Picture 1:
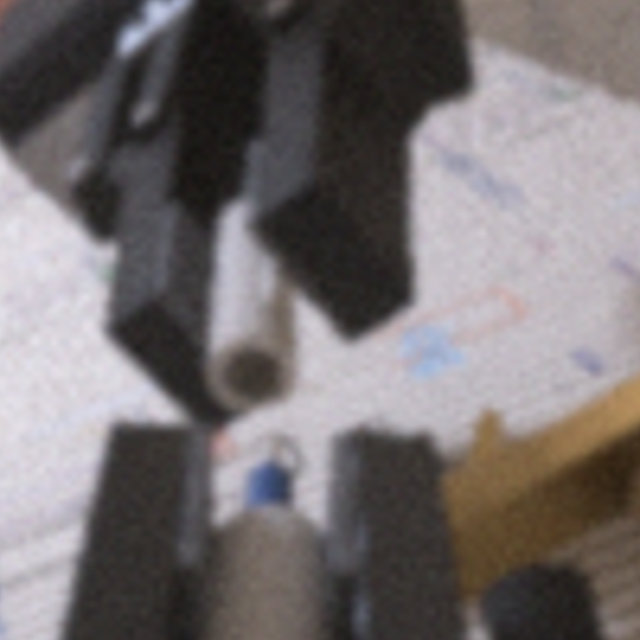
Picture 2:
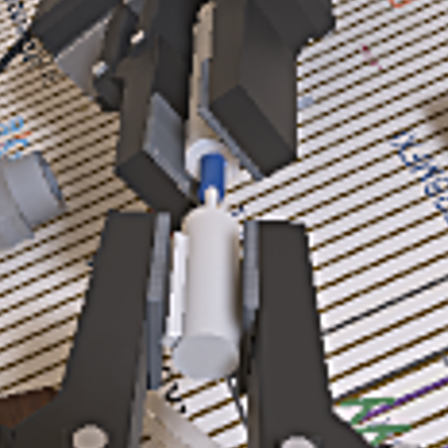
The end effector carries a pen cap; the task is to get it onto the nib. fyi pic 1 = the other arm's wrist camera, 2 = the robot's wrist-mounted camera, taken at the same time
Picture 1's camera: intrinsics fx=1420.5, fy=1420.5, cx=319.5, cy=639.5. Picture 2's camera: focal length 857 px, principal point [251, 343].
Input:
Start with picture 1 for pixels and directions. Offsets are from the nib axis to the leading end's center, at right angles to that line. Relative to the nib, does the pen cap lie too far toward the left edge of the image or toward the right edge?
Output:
It lies too far toward the left edge.
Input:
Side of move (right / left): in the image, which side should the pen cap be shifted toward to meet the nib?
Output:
Right
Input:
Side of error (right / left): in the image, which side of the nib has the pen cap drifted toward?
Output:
Left
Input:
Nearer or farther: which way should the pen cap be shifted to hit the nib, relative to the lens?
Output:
Farther
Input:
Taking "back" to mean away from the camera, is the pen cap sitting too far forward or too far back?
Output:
too far forward
